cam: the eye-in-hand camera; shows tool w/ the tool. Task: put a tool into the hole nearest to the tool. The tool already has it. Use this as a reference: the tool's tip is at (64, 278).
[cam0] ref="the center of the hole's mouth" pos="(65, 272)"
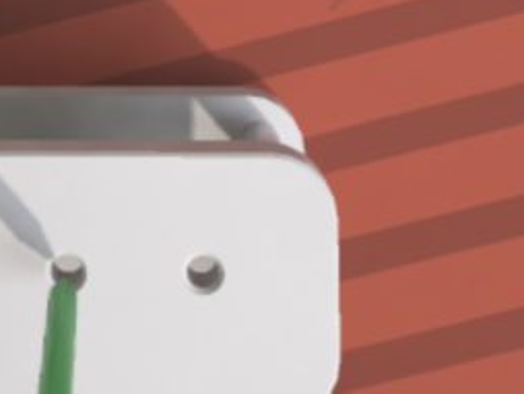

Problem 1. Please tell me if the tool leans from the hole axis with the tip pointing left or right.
left
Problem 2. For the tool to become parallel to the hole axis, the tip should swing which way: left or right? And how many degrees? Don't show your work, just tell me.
right, 1.8°
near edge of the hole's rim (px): (68, 256)
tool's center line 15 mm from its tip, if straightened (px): (53, 347)
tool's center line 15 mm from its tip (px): (59, 347)
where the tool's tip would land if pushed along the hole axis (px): (65, 273)
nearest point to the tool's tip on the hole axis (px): (65, 278)
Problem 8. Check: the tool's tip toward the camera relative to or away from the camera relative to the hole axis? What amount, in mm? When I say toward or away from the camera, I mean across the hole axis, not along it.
0 mm
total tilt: 1.8°
